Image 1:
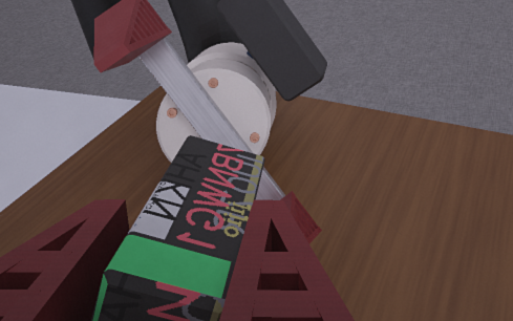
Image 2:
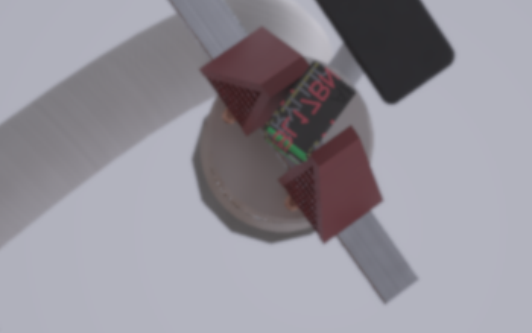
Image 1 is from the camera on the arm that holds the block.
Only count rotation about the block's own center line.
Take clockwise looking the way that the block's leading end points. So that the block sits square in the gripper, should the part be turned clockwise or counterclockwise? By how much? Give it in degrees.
17.8 deg counterclockwise
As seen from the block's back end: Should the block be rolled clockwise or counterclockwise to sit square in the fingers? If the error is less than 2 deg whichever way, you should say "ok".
Counterclockwise
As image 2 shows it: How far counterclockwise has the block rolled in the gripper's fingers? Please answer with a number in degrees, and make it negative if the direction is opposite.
17.8
